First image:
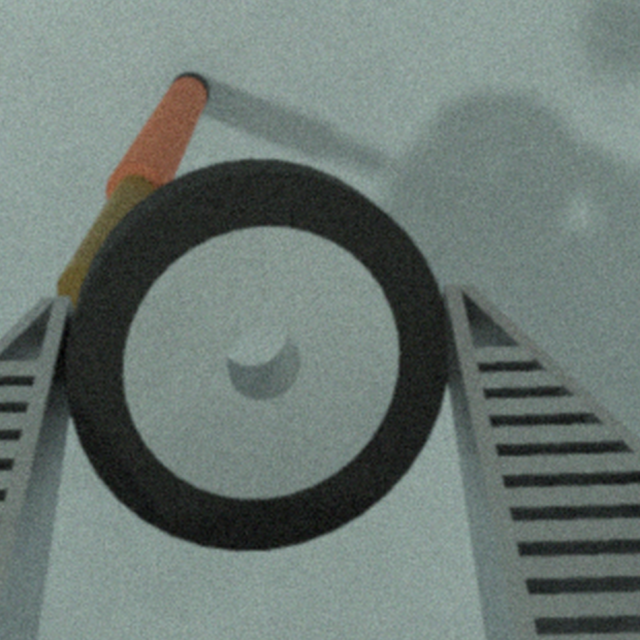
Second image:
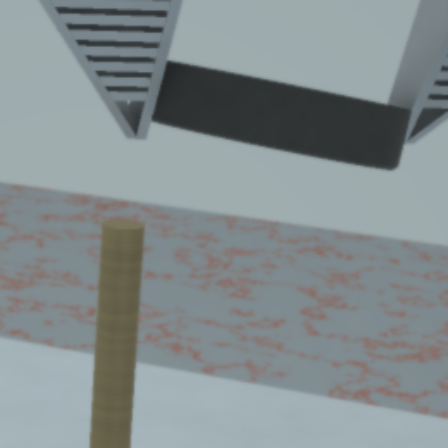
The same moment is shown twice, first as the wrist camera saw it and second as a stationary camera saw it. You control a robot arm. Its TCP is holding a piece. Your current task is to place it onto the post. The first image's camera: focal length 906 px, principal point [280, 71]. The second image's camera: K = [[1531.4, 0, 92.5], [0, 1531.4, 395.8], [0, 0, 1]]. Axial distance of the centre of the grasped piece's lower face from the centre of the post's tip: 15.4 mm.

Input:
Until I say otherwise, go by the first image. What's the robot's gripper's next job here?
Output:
Swing the piece's rear end 7° left and 9° farther from the camera, pivoting on its leading end. Shift the piece 25 mm left and 8 mm farther from the camera. Then slide it straight on.
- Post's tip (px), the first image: [82, 289]
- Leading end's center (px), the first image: [253, 332]
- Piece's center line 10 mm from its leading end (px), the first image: [263, 360]
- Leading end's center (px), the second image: [268, 144]
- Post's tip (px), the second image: [123, 224]
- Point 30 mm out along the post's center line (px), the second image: [133, 59]
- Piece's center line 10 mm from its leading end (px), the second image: [280, 90]
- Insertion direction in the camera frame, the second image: [-0.05, 0.94, 0.34]
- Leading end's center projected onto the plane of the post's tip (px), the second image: [261, 225]
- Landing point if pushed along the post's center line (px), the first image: [256, 286]
